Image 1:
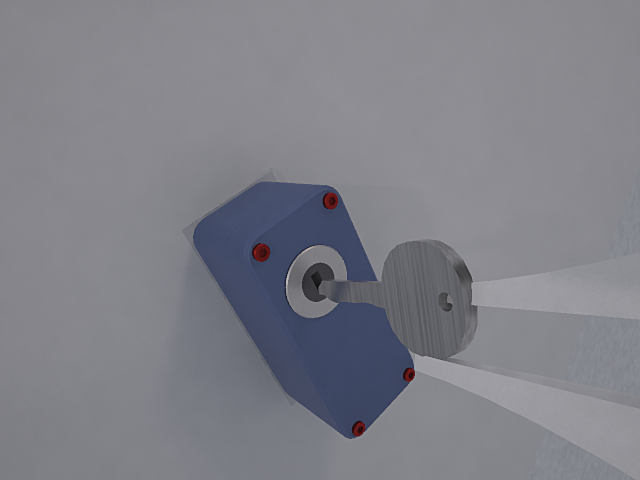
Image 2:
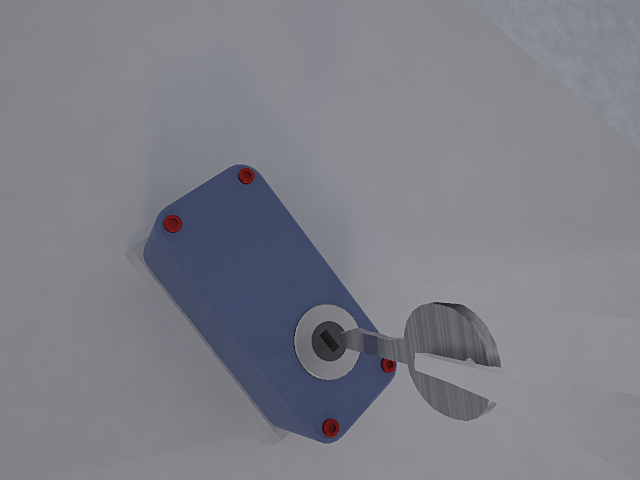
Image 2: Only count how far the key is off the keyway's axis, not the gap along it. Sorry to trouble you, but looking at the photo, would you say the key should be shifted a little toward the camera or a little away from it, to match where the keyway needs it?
toward
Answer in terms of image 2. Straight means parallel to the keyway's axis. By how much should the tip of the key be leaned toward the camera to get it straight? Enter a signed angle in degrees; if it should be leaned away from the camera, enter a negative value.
-5.3°
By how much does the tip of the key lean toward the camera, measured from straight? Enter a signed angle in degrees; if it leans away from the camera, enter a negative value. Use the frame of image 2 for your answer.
5.3°
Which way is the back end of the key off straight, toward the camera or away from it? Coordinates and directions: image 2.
Away from the camera, by 5.3°.
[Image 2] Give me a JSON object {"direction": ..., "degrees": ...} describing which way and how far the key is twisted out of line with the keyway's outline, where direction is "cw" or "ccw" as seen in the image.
{"direction": "cw", "degrees": 26.9}
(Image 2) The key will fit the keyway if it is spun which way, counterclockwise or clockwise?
counterclockwise
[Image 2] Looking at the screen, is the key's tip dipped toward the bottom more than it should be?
No
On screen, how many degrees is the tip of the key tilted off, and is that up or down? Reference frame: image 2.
10.3°, up
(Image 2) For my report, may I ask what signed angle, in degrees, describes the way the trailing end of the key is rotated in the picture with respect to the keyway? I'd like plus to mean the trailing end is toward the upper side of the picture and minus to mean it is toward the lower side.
-10.3°
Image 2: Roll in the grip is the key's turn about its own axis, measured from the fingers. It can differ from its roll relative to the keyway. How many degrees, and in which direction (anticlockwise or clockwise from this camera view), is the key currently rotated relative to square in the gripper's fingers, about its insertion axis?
14.3°, anticlockwise
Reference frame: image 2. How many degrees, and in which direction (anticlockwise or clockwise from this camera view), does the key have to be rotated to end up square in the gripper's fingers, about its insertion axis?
14.3°, clockwise
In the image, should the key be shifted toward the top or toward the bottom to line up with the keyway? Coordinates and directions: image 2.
Toward the bottom
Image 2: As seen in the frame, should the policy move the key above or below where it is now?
Below
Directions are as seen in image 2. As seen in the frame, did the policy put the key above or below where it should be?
Above
